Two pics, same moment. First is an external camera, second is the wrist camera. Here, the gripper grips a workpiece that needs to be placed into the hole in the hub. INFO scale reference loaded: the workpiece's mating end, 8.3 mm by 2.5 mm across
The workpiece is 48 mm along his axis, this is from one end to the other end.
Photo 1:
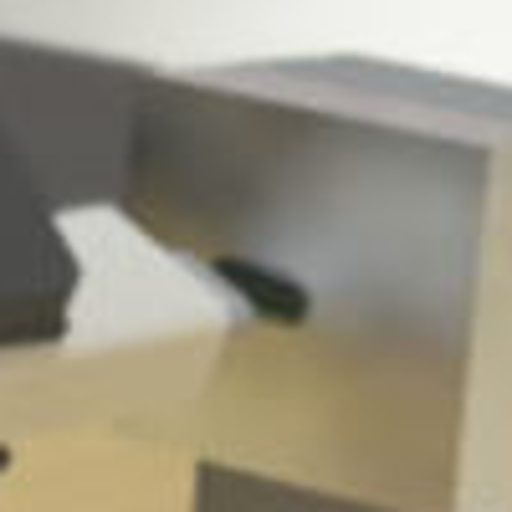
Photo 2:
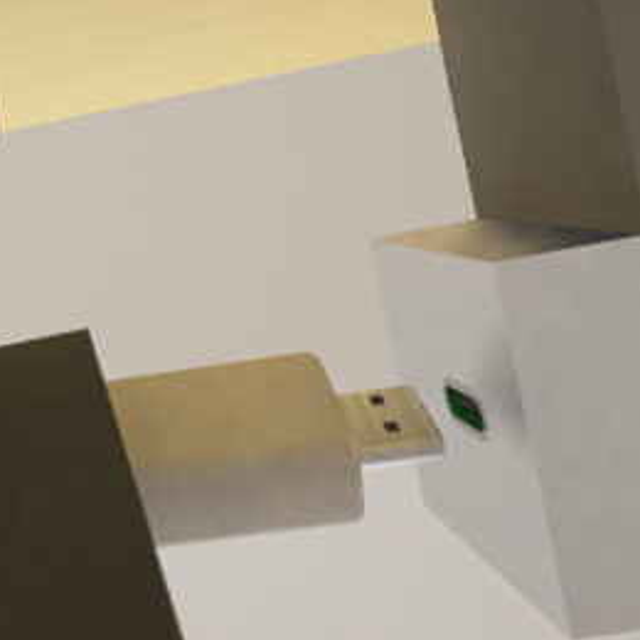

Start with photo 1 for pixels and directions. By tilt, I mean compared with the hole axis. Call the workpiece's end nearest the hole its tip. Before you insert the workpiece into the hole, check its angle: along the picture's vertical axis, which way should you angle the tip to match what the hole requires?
Down

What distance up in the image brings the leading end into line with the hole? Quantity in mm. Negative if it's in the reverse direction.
0

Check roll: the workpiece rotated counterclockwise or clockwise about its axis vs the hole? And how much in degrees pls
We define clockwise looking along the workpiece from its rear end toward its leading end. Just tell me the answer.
clockwise, 23.5°

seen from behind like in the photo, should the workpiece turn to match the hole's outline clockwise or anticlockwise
anticlockwise

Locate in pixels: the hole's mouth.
[258, 292]

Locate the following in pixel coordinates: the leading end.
[213, 291]

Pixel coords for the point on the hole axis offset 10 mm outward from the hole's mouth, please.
[168, 305]

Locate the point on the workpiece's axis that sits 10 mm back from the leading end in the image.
[122, 309]

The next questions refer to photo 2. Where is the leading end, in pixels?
[427, 420]

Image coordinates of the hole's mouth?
[464, 408]

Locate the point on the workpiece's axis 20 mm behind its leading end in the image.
[179, 454]

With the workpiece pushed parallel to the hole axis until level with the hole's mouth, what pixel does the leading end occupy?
[470, 412]

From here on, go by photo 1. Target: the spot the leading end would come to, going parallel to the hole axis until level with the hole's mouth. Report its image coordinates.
[244, 287]
